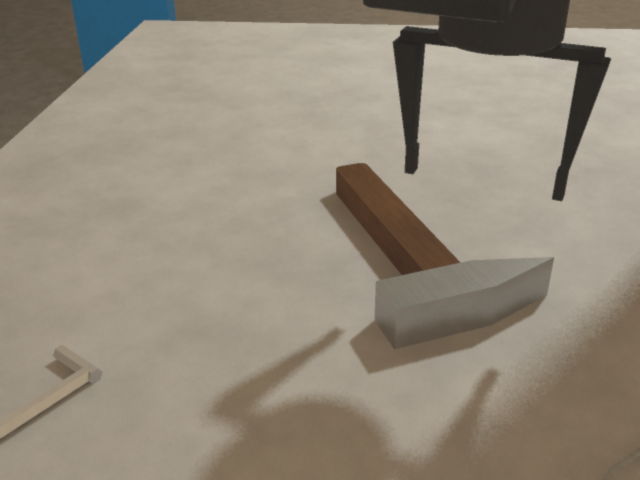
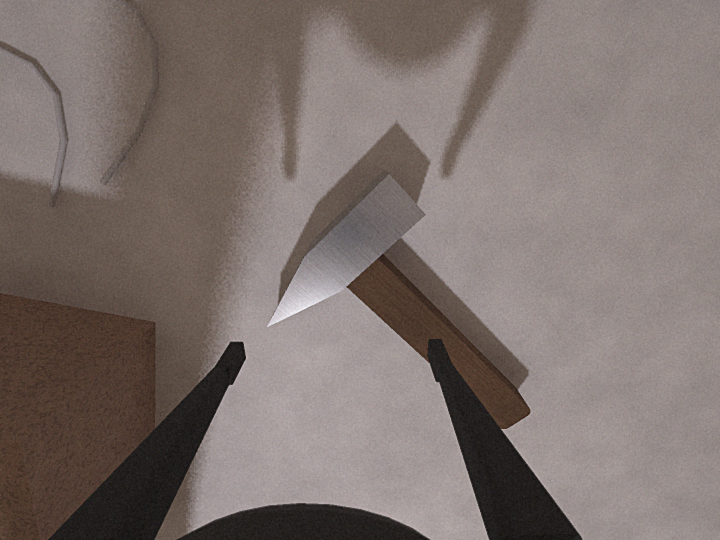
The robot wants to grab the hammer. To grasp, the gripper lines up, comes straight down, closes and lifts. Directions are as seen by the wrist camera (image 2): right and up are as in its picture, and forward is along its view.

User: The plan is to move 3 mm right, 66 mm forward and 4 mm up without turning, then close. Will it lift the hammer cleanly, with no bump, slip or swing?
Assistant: No.
